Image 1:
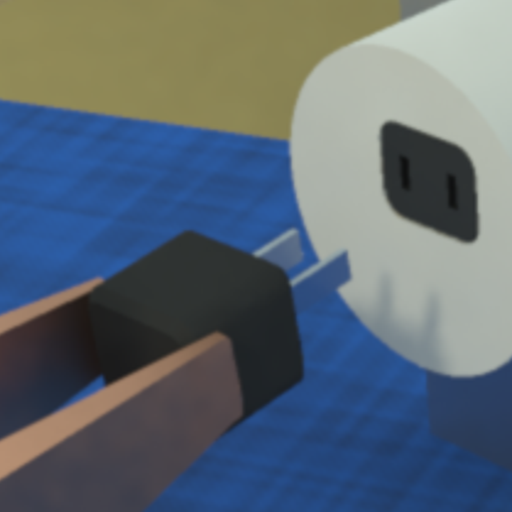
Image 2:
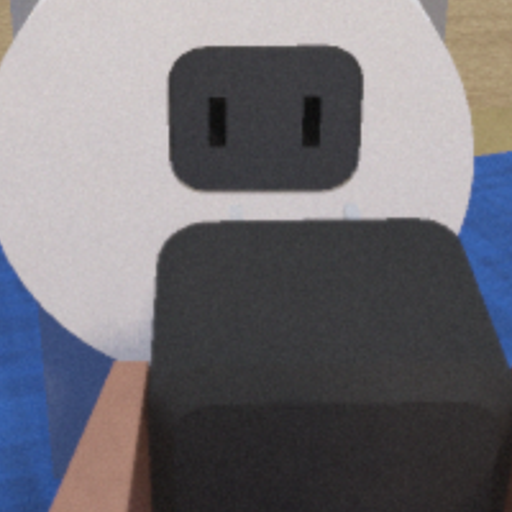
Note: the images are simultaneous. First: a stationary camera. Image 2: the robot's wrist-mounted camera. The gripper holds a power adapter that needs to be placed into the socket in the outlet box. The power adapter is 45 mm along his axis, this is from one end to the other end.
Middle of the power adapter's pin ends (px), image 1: [323, 253]
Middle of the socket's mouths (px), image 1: [428, 182]
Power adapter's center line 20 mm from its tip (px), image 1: [245, 304]
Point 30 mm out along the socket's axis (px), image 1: [312, 240]
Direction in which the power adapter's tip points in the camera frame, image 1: [0.66, -0.41, 0.63]
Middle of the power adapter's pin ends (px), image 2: [291, 227]
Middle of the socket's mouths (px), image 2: [264, 122]
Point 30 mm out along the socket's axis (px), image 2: [269, 212]
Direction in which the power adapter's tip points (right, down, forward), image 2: [0.03, -0.54, 0.84]
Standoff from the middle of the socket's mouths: 29.8 mm
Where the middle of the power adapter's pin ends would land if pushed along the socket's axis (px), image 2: [283, 135]
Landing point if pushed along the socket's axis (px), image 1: [438, 195]

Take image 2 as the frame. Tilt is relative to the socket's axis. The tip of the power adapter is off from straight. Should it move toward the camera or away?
away

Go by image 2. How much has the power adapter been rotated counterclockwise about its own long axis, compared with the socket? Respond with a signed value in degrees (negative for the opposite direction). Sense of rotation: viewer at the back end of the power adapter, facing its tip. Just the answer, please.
0

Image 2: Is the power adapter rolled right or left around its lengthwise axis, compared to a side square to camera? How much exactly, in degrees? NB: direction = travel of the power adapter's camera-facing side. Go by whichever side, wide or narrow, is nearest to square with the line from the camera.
8° right

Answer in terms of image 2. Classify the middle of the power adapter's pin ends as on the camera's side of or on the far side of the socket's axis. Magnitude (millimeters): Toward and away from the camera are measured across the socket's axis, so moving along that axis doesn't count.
2.1 mm to the far side

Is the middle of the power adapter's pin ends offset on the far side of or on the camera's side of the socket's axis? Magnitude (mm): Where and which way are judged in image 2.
2.1 mm to the far side

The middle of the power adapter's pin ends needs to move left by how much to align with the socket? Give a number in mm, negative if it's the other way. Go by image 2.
2.4
